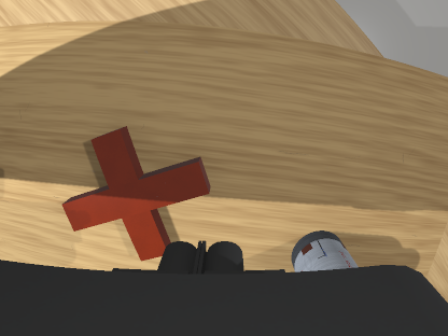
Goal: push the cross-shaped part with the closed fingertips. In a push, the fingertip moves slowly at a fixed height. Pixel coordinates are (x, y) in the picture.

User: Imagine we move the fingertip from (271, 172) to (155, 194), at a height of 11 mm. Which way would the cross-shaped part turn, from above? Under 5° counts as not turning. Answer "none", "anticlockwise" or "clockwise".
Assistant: none
